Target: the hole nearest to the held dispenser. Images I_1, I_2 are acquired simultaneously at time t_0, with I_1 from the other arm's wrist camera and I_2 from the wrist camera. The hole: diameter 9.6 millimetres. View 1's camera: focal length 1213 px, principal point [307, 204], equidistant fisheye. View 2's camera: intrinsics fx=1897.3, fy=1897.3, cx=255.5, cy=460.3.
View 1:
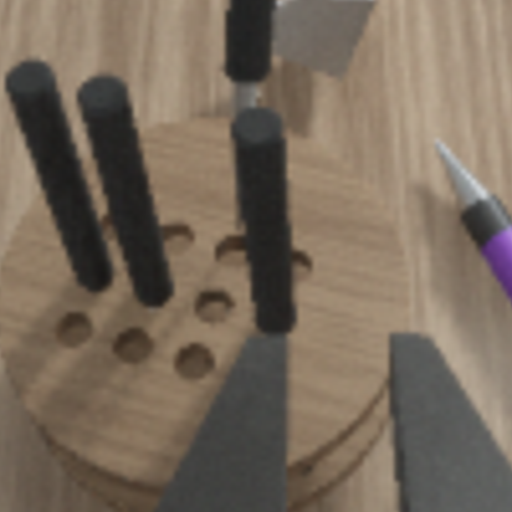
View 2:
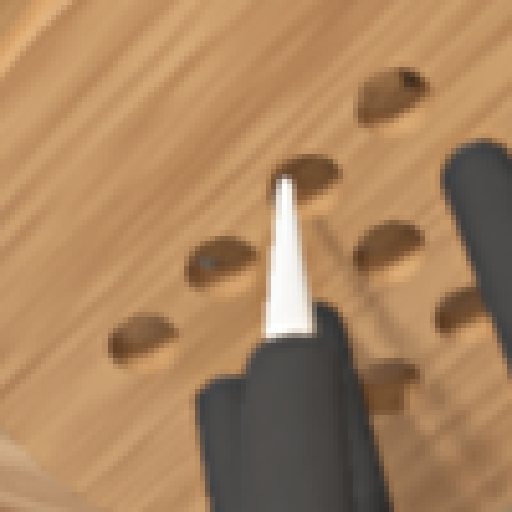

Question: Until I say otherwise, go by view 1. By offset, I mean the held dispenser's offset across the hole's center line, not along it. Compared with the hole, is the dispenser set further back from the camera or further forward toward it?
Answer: Further back

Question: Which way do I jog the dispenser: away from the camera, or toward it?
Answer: toward

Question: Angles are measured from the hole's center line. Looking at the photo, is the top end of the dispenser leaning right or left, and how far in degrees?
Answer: Right, 7.3°

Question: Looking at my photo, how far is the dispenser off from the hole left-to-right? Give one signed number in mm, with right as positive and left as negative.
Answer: +2 mm

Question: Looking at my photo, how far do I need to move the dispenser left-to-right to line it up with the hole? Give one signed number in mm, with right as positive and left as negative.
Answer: -2 mm

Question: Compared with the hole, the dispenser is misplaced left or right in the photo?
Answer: Right

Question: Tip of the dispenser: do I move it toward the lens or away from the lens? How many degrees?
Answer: Away from the lens, 9.7°

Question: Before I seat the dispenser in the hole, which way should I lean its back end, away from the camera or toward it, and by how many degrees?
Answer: Toward the camera, by 9.7 degrees.

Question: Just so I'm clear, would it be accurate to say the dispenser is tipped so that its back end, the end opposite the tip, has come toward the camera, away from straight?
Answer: No
